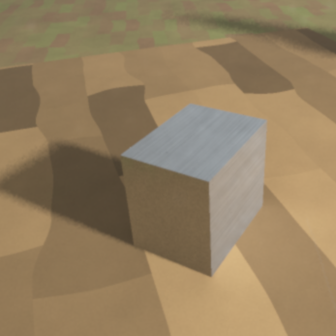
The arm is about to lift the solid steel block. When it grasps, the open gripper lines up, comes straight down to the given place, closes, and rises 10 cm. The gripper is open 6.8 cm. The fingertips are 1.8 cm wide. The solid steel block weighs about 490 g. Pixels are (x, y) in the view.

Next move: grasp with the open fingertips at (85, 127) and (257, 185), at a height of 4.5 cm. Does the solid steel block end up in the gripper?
No.
